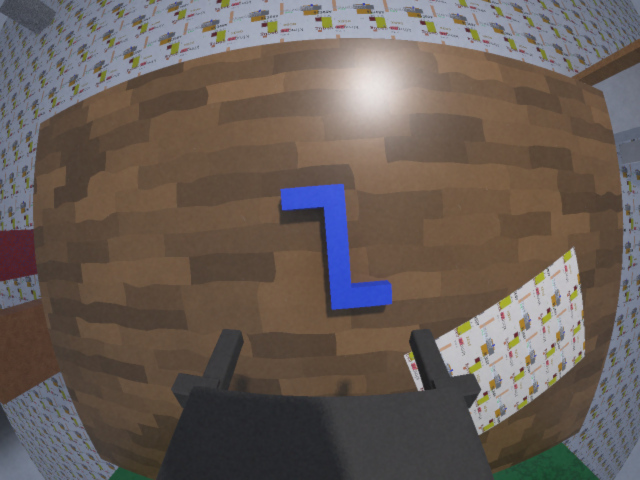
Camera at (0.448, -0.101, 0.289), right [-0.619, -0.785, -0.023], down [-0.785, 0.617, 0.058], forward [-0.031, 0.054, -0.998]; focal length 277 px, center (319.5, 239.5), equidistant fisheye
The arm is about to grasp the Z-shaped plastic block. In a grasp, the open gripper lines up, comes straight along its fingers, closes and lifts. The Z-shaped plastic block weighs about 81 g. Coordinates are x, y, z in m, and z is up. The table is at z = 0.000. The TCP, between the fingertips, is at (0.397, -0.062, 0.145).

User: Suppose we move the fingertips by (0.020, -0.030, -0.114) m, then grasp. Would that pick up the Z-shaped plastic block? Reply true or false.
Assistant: false

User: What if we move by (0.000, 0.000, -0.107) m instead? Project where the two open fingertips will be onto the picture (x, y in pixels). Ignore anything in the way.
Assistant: (275, 292) and (377, 292)

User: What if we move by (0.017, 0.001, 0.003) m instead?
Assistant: (220, 315) and (394, 318)

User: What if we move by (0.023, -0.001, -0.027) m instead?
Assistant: (233, 292) and (380, 293)

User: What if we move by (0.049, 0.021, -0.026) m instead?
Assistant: (187, 281) and (327, 285)
